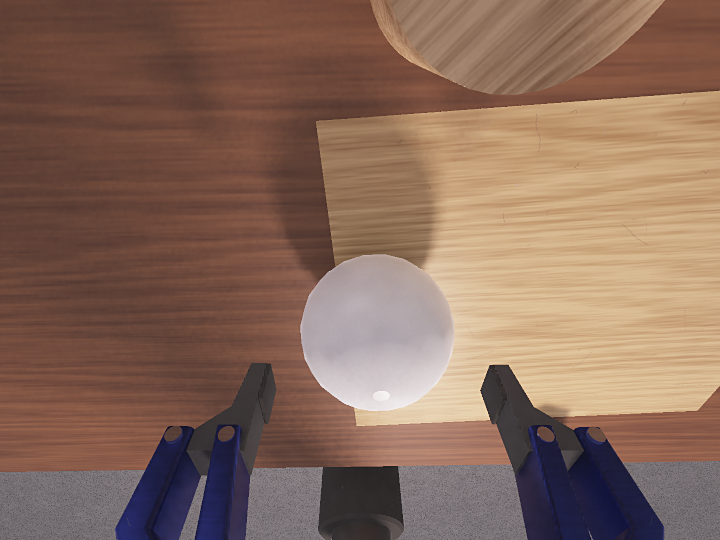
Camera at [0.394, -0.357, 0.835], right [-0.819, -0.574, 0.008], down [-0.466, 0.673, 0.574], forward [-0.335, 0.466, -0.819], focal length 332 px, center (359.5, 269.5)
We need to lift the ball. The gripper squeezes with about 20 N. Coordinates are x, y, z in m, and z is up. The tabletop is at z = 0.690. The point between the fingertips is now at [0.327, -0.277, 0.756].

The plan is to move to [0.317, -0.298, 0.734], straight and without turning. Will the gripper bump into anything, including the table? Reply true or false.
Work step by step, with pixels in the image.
Path of the gripper's tip: [379, 377] to [428, 312]
Height above the table: 0.066 m to 0.044 m
After 0.021 m, a finger hits the ball at [311, 348].
Answer: true

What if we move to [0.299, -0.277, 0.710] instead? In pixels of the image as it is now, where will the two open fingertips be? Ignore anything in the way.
[341, 320] and [493, 321]

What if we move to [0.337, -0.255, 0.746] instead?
[234, 373] and [422, 373]
